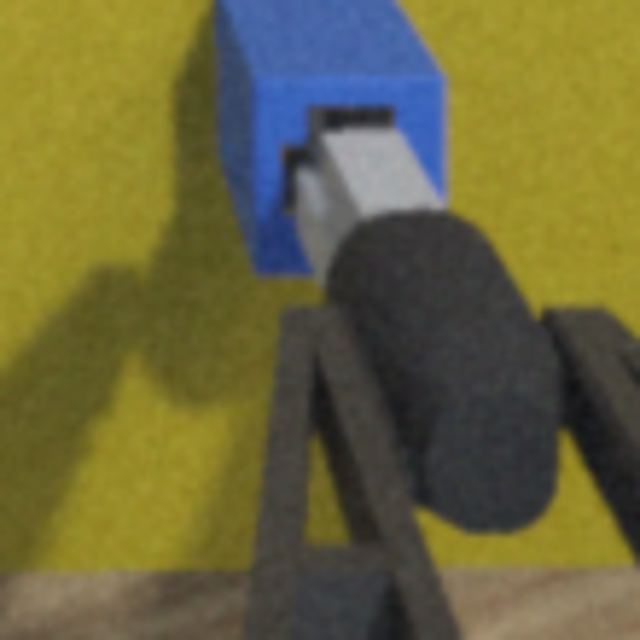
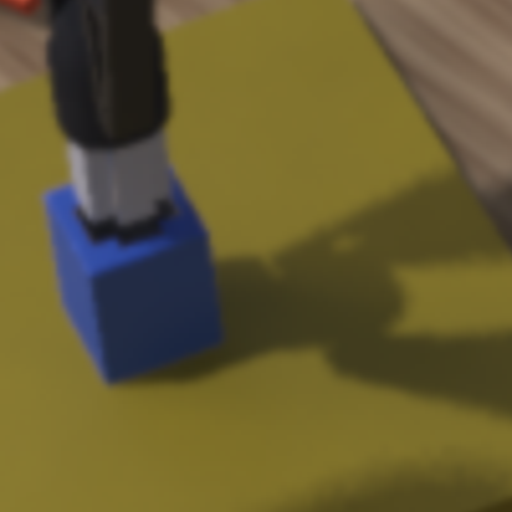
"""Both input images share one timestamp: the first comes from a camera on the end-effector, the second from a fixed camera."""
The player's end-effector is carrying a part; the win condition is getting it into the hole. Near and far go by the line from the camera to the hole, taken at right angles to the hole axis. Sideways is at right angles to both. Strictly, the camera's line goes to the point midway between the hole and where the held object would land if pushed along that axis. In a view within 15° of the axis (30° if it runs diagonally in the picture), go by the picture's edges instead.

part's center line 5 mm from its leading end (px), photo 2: [120, 168]
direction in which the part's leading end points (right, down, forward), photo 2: [0.06, 0.70, 0.71]
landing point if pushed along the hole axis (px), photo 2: [126, 210]
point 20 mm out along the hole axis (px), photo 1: [408, 306]
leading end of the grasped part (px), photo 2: [123, 194]
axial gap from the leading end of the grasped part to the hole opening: 3.3 mm
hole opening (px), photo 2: [125, 211]
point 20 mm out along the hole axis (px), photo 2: [110, 110]
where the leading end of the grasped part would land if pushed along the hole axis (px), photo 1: [351, 178]
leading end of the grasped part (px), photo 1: [359, 197]
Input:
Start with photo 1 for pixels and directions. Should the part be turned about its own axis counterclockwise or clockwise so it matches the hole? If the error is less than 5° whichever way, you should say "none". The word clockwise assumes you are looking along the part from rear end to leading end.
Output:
none
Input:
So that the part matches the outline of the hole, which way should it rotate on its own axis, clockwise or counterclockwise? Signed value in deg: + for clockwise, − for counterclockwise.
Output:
-1
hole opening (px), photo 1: [350, 177]
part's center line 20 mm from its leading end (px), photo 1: [431, 339]
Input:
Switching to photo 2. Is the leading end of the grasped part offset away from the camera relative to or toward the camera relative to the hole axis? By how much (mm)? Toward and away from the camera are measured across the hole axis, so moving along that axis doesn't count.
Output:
0.1 mm away
